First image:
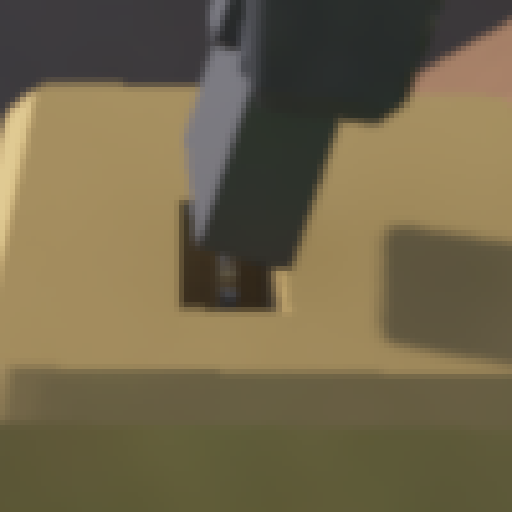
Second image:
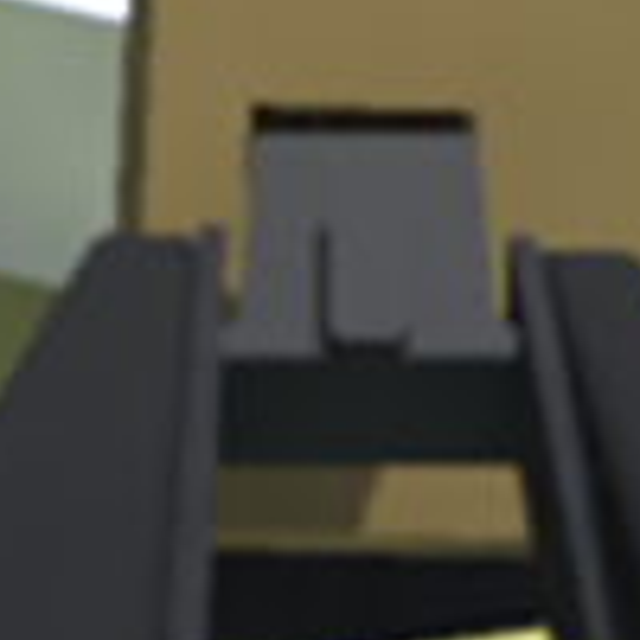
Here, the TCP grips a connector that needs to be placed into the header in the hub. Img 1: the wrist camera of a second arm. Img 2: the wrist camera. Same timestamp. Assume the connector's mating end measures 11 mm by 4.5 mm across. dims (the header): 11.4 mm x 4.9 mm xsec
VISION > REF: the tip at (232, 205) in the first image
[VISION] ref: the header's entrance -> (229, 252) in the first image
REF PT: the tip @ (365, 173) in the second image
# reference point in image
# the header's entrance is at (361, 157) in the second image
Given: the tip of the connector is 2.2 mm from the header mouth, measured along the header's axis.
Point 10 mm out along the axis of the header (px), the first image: (241, 44)
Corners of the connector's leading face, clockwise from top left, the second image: (251, 130), (477, 130), (477, 215), (252, 215)
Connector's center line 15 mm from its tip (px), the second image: (368, 379)
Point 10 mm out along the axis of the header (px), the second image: (373, 228)
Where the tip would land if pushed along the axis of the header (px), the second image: (362, 158)
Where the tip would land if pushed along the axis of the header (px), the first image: (230, 252)

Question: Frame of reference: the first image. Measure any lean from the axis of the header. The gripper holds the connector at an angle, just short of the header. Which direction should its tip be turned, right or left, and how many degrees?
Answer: Right, 15 degrees

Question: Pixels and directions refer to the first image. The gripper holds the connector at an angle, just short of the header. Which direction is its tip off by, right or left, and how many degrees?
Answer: Left, 15 degrees

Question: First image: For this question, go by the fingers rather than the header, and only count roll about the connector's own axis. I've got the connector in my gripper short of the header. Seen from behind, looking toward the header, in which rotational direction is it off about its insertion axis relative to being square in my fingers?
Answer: Counter-clockwise

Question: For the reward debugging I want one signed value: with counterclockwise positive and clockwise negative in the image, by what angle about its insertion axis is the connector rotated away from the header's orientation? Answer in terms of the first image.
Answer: 3°

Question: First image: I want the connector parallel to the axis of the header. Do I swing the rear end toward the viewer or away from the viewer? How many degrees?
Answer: Away, 1°
